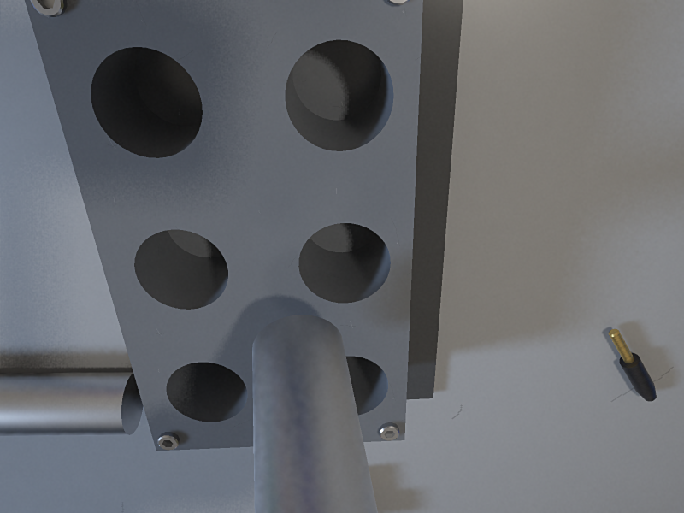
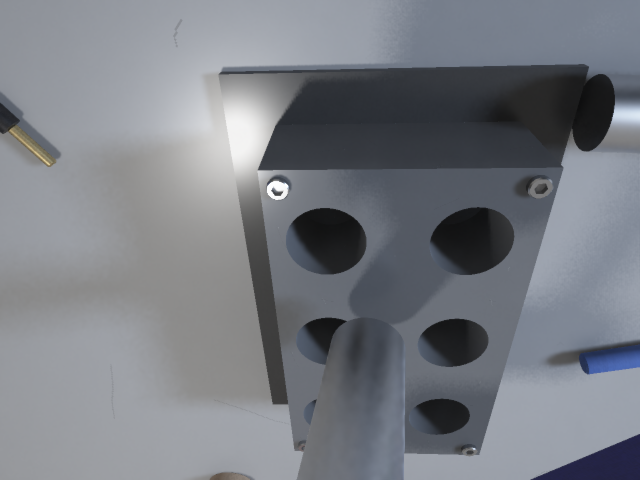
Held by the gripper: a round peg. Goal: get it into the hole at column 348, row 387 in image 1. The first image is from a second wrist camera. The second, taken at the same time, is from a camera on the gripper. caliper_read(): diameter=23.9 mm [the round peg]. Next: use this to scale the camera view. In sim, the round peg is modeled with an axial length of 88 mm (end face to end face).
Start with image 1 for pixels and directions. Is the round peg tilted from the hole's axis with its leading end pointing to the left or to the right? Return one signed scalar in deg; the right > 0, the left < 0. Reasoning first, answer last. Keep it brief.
Leading end at (298, 347)
30 mm back along its center line: (309, 449)
If it were straight, that would be at (291, 437)
The difference has a component of 17.3 px to the right
At about 4.65 px/mm, that's 17.3 / 4.65 = 3.7 mm
Its rear end leans asin(3.7 / 30) = 7° that way, so its leading end points to the left
Answer: -7
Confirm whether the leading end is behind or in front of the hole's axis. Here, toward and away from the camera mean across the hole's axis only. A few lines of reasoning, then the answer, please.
Image 1: leading end at (298, 347), hole at (348, 387)
Image 2: leading end at (367, 348), hole at (326, 243)
Let g be the gap along the axis, d the offset away from image 1's camera, and s the offset to the right in image 1
s ≈ -14.6 mm
In image 1 it looks -10.8 mm out along the axis: 0.68 g + 0.73 d + 0.05 s = -10.8
In image 2 it looks 32.7 mm out along the axis: 0.57 g - 0.82 d + 0.05 s = 32.7
Solving: g = 16.6 mm, d = -29.2 mm
Answer: In front
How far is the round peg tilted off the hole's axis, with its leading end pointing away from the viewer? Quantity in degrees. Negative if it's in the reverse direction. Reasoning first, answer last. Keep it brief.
Leading end at (298, 347)
30 mm back along its center line: (309, 449)
If it were straight, that would be at (291, 437)
The difference has a component of 14.5 px away from the viewer
At about 3.26 px/mm, that's 14.5 / 3.26 = 4.4 mm
Its rear end leans asin(4.4 / 30) = 8° that way, so its leading end points toward the viewer
Answer: -8
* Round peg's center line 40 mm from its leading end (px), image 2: (353, 455)
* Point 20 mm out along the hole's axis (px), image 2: (322, 283)
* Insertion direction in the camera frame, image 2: [0.04, -0.56, 0.82]
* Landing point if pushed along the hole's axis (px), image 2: (366, 312)
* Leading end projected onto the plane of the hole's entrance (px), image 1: (300, 312)
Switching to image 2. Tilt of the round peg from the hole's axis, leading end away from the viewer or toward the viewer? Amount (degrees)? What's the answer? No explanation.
Away, 9 degrees
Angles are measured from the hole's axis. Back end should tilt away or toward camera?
away
